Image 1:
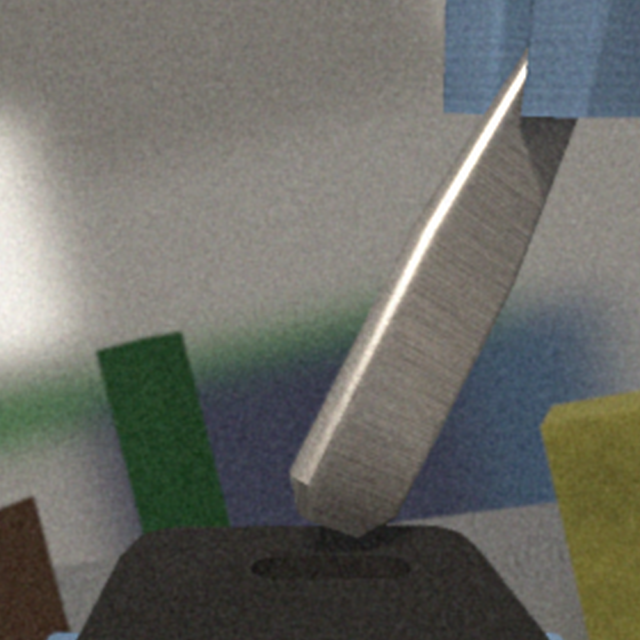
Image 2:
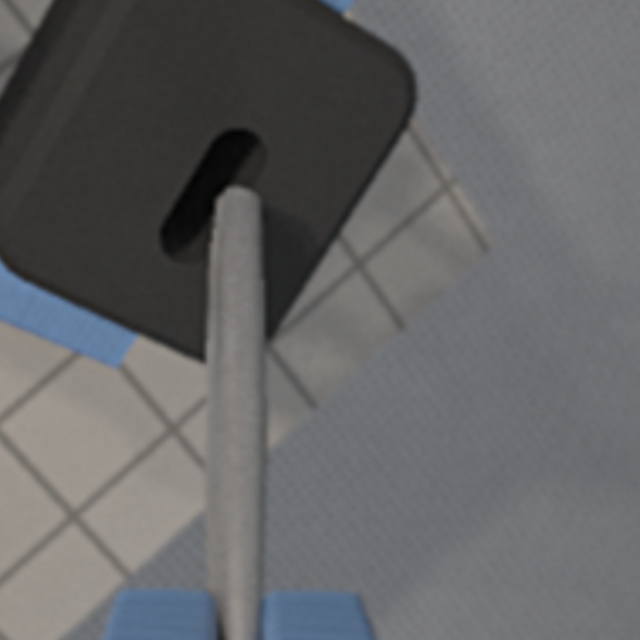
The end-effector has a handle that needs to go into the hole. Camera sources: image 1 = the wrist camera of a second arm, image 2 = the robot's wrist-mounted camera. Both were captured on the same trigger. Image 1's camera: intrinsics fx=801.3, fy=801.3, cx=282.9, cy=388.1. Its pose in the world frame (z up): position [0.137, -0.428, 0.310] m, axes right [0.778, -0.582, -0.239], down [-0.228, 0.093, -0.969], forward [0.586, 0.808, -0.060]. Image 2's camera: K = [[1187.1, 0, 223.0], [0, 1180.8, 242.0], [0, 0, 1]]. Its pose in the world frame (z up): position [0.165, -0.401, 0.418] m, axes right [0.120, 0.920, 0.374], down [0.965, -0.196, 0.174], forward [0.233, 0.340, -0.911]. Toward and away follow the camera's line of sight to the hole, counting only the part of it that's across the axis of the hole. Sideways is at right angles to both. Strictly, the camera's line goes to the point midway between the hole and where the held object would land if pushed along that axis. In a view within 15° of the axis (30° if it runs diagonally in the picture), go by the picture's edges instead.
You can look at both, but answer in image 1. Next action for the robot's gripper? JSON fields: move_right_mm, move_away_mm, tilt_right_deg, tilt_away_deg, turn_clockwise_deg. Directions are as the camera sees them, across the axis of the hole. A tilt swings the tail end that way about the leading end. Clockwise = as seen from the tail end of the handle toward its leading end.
{"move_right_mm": 0.1, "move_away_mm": -2.1, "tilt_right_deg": -26, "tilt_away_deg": -6, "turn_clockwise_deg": 28}
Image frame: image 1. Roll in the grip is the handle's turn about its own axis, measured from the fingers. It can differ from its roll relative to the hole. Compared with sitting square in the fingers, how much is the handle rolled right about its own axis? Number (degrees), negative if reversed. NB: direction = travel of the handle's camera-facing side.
-5
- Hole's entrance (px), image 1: [330, 566]
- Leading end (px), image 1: [329, 524]
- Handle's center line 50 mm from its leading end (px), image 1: [516, 153]
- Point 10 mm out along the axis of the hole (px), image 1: [331, 486]
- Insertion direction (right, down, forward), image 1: [0.00, 0.99, 0.14]
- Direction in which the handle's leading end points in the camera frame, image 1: [-0.44, 0.90, 0.05]
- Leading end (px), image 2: [234, 216]
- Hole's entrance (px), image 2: [212, 197]
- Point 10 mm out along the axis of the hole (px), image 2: [228, 223]
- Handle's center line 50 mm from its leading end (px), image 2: [235, 592]
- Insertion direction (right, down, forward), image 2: [-0.19, -0.35, 0.92]
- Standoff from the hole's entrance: 4.6 mm
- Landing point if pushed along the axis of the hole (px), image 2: [226, 204]
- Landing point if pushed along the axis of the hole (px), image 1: [329, 560]
